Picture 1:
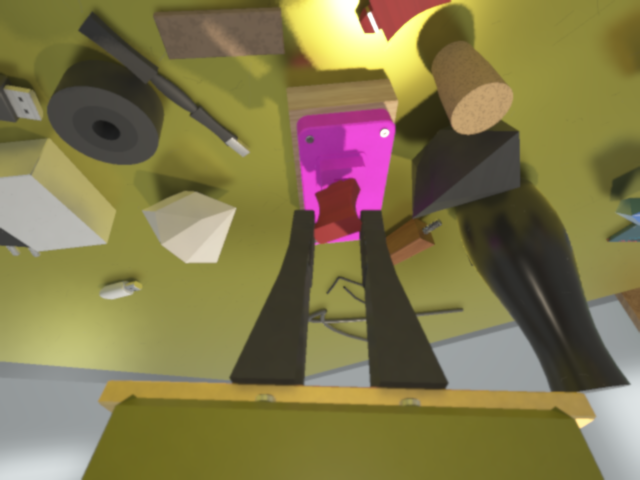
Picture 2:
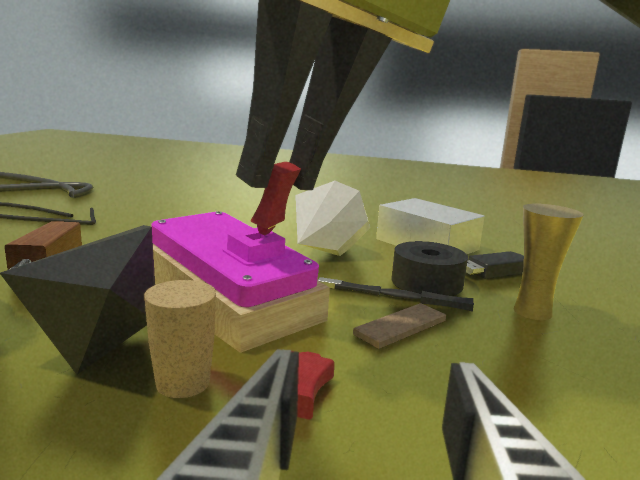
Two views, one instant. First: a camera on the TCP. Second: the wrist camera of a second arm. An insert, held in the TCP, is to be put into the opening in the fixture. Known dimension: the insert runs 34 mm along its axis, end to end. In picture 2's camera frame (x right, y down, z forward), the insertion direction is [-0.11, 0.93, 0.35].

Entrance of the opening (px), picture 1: (343, 183)
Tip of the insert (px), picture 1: (337, 184)
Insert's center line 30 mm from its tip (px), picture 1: (337, 224)
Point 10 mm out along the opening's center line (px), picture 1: (346, 197)
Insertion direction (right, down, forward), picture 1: [-0.11, -0.79, 0.60]
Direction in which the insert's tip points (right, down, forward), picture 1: [0.04, -0.69, 0.72]
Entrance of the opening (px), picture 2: (256, 236)
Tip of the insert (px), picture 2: (263, 233)
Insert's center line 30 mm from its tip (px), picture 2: (282, 175)
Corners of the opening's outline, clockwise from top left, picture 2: (244, 235), (260, 232), (268, 236), (253, 240)
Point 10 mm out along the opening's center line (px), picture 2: (258, 216)
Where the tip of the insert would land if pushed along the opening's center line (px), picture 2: (263, 235)
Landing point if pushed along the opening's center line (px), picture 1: (337, 182)
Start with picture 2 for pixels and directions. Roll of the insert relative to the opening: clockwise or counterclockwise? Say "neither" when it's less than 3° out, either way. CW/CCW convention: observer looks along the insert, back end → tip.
Counterclockwise
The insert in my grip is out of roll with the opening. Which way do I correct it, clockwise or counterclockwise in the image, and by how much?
Clockwise, by 25°.
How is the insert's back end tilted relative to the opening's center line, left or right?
Right
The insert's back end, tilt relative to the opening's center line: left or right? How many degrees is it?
Right, 12°
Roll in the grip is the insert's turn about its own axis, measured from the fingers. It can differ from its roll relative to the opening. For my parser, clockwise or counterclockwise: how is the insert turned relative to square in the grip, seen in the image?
counterclockwise
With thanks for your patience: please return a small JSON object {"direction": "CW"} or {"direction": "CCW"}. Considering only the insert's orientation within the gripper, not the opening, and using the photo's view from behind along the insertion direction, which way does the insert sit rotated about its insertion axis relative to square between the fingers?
{"direction": "CCW"}
